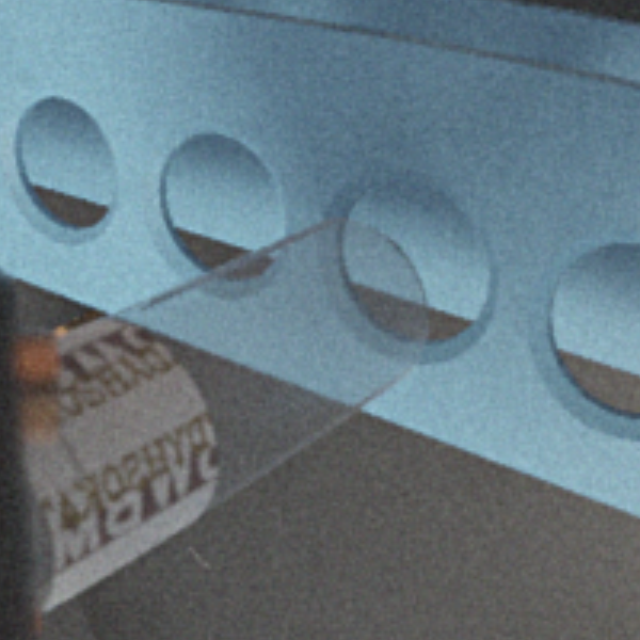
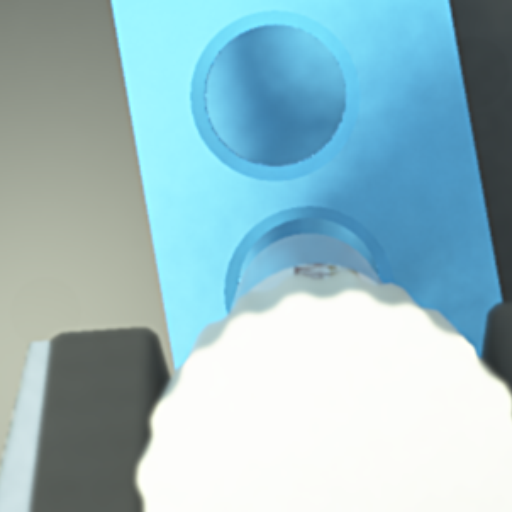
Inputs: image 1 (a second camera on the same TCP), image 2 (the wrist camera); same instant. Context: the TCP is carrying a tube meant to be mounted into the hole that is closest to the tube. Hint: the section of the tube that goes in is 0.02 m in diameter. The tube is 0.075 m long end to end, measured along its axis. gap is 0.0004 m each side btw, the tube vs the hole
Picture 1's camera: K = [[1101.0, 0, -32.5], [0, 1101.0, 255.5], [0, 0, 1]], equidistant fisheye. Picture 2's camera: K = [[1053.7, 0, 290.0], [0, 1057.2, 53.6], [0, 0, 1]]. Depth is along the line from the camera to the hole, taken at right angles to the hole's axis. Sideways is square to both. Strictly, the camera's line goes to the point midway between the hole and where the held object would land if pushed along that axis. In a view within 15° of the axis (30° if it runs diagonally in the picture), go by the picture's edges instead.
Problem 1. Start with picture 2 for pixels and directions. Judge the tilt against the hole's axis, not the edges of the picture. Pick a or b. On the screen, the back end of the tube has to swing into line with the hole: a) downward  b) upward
a
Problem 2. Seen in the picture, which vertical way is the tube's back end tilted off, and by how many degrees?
Up, 4°
